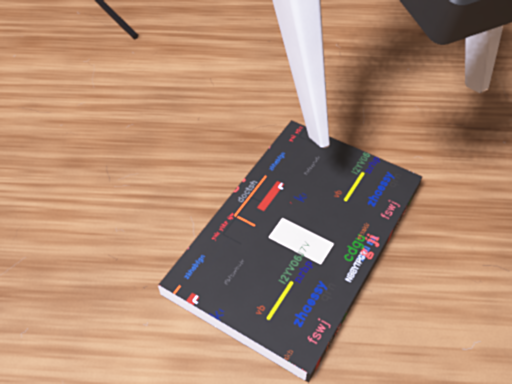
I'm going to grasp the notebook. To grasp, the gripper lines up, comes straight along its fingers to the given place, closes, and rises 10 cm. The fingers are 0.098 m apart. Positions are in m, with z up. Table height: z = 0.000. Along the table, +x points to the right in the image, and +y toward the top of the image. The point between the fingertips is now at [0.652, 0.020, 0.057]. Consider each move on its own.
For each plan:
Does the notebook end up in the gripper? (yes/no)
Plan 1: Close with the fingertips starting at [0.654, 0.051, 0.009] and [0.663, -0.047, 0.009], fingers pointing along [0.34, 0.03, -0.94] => no
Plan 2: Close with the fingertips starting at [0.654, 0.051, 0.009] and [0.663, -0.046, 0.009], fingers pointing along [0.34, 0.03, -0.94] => no
